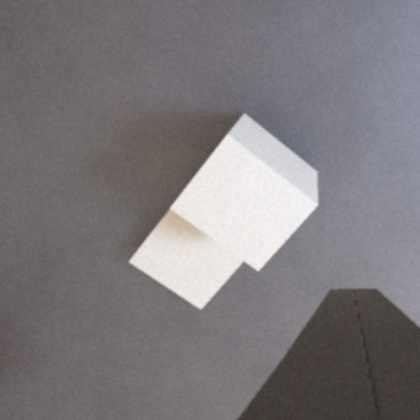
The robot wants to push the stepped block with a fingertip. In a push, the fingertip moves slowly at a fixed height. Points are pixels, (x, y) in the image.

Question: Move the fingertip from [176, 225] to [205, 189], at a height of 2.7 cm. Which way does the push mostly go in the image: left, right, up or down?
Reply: up

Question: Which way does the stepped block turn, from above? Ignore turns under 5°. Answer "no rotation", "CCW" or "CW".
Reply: CW
